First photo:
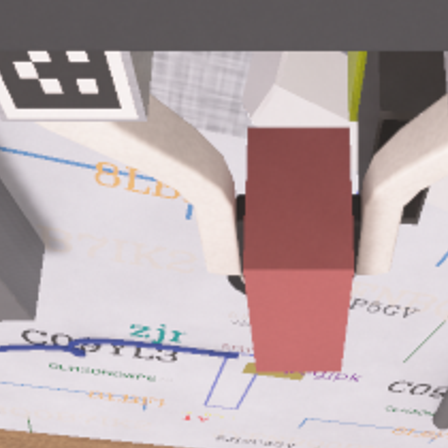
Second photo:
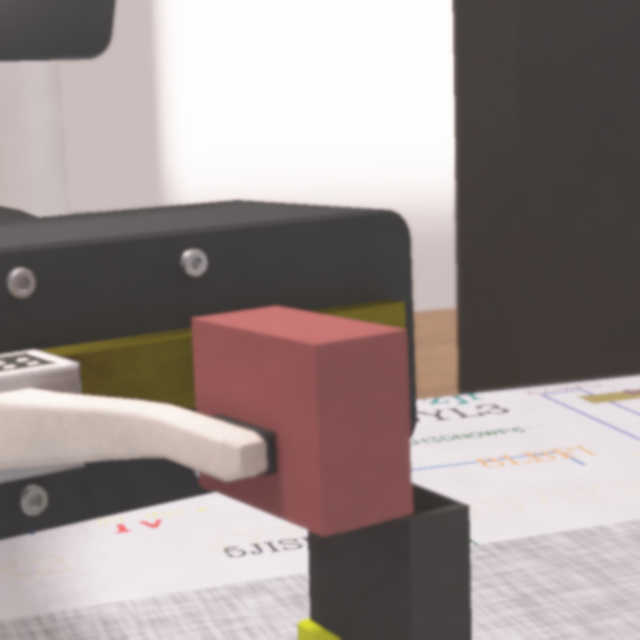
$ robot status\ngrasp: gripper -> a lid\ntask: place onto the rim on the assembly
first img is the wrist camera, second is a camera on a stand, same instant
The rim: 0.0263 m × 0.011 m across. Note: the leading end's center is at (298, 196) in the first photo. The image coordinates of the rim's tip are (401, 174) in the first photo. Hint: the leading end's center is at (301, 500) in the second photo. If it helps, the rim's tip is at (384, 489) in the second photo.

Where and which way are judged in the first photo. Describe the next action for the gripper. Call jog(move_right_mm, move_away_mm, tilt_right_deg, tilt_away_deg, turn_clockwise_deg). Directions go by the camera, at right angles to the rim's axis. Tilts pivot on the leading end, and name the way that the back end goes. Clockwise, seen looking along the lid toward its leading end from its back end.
jog(17.2, -1.3, -1, 2, 2)
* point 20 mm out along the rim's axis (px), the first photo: (405, 278)
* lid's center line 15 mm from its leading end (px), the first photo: (298, 271)
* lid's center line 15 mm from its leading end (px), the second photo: (297, 396)
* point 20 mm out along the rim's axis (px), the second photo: (381, 358)
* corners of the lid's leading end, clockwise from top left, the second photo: (199, 487), (283, 468), (413, 514), (322, 537)
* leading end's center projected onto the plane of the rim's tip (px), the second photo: (301, 517)
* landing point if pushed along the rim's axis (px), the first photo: (298, 184)
